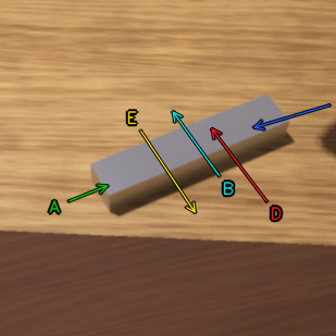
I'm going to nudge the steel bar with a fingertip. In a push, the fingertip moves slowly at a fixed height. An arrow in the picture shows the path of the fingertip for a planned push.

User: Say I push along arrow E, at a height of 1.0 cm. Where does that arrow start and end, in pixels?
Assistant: From (140, 130) to (194, 212)

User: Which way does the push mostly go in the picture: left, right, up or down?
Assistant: down

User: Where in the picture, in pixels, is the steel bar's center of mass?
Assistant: (191, 151)

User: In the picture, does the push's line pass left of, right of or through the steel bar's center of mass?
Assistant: Left of it

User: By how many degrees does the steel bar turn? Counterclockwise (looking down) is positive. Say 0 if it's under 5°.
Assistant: 48
